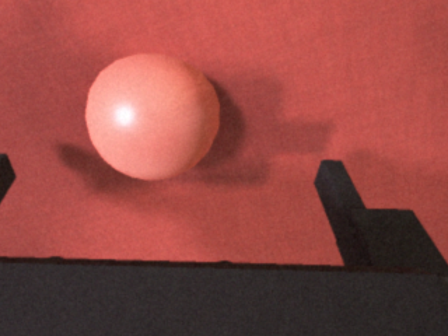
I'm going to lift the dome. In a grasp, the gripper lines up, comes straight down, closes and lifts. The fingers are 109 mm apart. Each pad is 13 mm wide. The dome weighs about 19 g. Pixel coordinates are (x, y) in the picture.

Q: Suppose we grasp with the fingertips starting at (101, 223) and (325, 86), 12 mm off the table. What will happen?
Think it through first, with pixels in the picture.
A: Way in: clear.
The fingers overlap it by 7 mm from their tips.
They meet a corner or a slope.
That's too steep for friction to hold.
Answer: It slips out as the fingers close.
